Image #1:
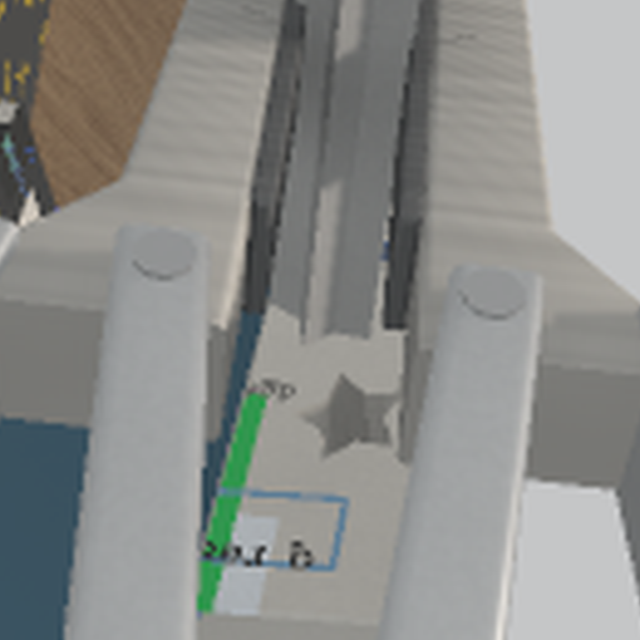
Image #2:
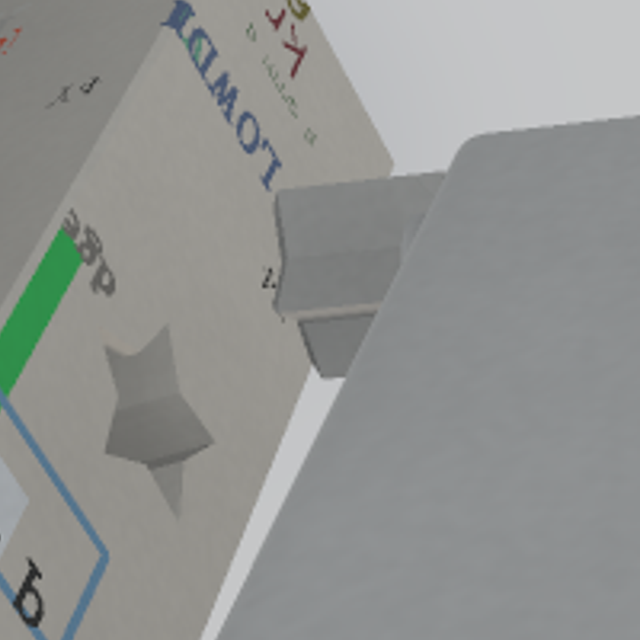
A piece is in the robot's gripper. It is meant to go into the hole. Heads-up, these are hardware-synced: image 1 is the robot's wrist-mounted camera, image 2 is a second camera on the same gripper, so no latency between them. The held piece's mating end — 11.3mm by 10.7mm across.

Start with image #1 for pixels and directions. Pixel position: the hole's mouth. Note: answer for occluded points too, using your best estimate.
(350, 416)
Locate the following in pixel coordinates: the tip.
(325, 313)
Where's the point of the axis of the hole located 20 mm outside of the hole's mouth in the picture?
(332, 275)
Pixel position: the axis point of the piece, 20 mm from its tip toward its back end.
(343, 169)
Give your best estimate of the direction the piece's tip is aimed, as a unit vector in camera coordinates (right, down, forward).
[-0.09, 0.77, 0.63]
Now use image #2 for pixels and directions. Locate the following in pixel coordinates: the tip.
(299, 275)
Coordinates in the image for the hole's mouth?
(153, 413)
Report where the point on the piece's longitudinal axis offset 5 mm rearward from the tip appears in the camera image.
(384, 266)
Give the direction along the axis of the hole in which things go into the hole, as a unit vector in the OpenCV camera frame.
[-0.93, 0.26, 0.26]
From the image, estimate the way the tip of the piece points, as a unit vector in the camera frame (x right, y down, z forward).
[-0.98, 0.10, 0.18]
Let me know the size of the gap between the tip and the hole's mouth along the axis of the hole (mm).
9.0
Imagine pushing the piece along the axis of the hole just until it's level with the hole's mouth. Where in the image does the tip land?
(160, 315)
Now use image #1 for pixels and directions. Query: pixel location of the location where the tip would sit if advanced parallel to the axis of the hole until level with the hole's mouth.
(333, 374)
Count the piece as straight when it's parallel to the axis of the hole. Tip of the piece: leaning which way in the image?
Left
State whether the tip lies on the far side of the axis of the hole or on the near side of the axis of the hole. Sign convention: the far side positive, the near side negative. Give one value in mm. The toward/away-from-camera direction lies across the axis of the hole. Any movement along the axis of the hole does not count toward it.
+6.2
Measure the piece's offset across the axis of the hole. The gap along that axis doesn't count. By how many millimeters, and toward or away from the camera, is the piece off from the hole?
6.2 mm away from the camera.
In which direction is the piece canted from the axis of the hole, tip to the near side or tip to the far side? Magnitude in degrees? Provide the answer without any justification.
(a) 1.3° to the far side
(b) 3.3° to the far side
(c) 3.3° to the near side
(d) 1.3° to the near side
b
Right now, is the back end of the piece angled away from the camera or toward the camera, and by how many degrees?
Toward the camera, 3.3 degrees
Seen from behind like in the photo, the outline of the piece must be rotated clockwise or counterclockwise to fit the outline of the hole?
clockwise
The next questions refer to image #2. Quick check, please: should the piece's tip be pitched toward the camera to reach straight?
No
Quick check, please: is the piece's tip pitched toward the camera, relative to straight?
Yes
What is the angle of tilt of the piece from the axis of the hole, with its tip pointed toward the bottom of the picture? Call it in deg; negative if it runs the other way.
-9.4
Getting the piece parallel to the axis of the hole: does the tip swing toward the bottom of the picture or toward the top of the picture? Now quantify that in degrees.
9.4° down
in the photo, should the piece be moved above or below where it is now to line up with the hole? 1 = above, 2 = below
2
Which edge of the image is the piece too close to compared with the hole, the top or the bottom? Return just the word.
top
